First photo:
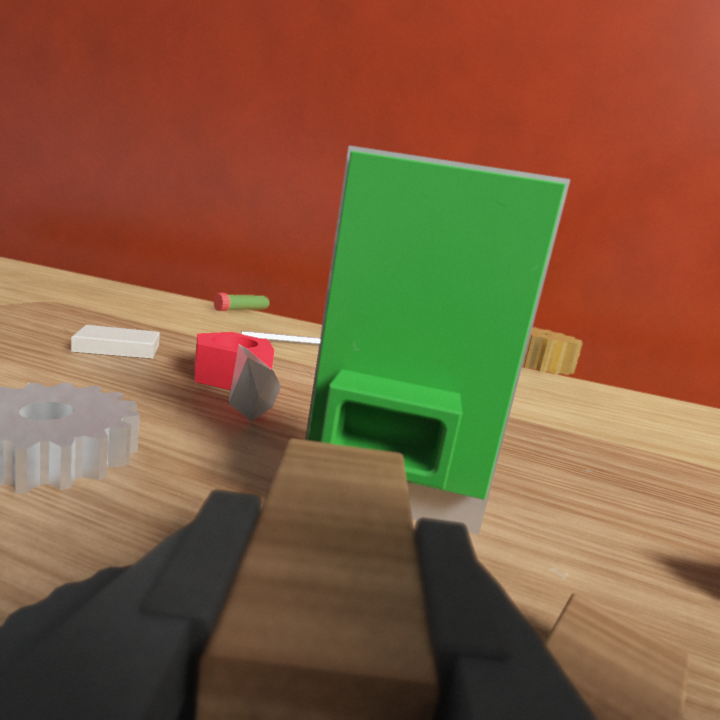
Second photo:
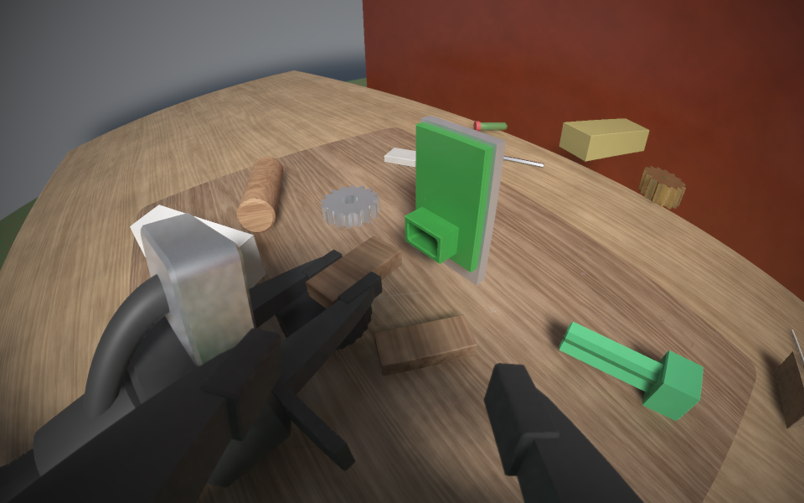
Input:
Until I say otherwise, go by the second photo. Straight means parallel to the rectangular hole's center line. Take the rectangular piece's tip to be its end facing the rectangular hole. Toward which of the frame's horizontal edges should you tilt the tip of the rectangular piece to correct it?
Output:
Toward the bottom edge
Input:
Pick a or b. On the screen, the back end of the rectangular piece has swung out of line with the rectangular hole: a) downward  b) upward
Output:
a
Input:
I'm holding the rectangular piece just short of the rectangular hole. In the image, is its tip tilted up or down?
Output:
Up
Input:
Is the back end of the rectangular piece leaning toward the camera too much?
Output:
Yes
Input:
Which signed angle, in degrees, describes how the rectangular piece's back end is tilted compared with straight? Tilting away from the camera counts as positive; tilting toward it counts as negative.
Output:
-6°
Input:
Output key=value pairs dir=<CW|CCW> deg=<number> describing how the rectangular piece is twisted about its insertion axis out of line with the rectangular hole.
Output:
dir=CCW deg=2
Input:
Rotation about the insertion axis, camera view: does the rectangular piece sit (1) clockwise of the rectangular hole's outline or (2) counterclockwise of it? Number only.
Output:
2
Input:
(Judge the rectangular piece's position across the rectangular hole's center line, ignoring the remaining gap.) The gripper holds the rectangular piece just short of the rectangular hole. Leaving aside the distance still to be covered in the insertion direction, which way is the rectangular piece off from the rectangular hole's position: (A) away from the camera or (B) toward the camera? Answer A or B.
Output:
A
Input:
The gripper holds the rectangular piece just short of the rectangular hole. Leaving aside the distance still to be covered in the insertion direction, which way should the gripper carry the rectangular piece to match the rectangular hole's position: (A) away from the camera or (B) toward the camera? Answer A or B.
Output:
B
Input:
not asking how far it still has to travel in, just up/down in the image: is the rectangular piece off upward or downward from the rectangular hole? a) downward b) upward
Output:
b
